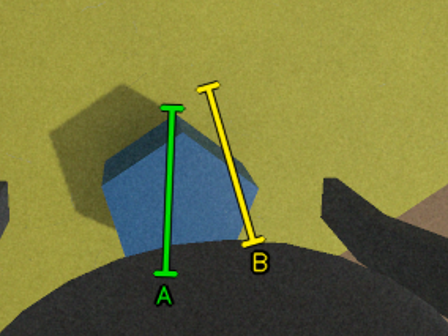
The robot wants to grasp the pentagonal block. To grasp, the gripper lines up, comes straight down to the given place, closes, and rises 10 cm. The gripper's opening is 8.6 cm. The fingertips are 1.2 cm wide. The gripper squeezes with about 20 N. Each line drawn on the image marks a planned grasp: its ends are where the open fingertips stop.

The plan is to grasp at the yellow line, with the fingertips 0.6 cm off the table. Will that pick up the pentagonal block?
No.
